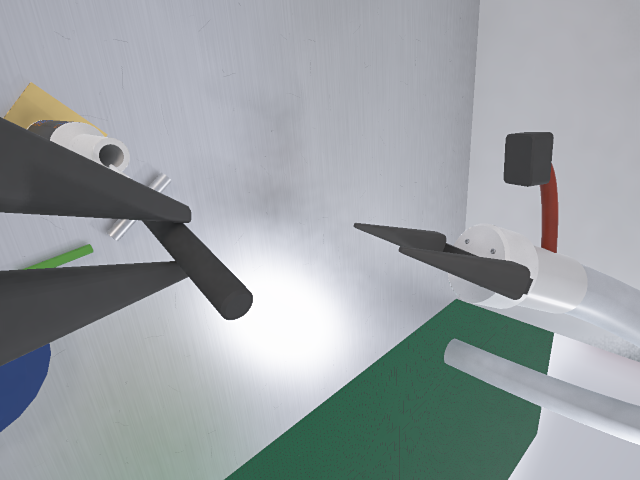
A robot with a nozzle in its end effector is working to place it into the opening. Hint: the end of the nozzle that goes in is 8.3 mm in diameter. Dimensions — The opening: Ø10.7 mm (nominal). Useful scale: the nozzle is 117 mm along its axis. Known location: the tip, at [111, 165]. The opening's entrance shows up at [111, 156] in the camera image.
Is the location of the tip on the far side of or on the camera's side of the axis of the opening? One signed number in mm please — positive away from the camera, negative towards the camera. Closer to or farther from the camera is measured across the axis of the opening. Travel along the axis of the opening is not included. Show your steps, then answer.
Tip at [111, 165], opening at [111, 156]
Gap along the axis ≈ 0.3 mm
Pushed straight in, it lands at [110, 165]
Its miss has a component of 1.4 px away from the camera
Scale that way ≈ 2.38 px/mm
Offset = 1.4 / 2.38 = 0.6 mm
So: 0.6
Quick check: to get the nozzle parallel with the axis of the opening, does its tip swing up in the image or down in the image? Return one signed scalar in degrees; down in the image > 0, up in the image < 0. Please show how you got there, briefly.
Tip at [111, 165]
50 mm back along its center line: [150, 209]
If it were straight, that would be at [156, 178]
The difference has a component of 31.4 px down in the image
At about 2.67 px/mm, that's 31.4 / 2.67 = 11.8 mm
Its rear end leans asin(11.8 / 50) = 14° that way, so its tip points up in the image
So: 14
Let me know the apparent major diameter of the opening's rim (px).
26 px
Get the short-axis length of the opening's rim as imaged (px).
23 px
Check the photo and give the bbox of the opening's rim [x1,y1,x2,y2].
[98, 144, 123, 168]
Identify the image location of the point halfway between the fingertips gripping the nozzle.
[187, 241]
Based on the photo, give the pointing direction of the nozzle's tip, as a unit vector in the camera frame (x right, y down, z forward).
[-0.63, -0.45, 0.64]
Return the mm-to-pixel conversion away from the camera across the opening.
2.4
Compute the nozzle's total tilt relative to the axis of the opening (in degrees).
14 degrees
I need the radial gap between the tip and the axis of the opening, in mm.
4.4 mm
